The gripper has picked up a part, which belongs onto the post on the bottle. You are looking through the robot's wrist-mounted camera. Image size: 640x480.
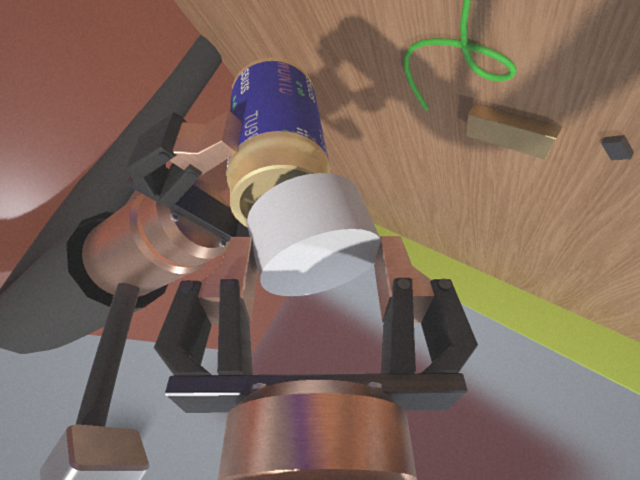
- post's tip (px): (281, 205)
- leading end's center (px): (305, 214)
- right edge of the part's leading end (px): (359, 201)
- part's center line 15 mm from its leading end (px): (314, 240)
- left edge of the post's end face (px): (233, 209)
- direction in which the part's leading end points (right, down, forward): [-0.29, -0.82, 0.49]
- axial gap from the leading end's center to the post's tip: 0.7 cm
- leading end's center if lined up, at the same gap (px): (282, 216)
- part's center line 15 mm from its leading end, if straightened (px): (308, 239)
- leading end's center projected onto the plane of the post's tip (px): (303, 202)
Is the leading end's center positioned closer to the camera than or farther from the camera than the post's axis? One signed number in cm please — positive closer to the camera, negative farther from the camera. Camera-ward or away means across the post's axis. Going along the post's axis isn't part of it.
0.0
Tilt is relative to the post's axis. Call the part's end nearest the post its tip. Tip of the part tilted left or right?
Left
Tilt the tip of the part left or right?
Right
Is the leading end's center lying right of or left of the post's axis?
right
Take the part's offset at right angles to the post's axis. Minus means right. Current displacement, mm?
-11 mm
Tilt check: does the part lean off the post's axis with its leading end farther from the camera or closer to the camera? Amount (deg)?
5 degrees closer
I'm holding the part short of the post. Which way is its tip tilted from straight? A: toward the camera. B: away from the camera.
A
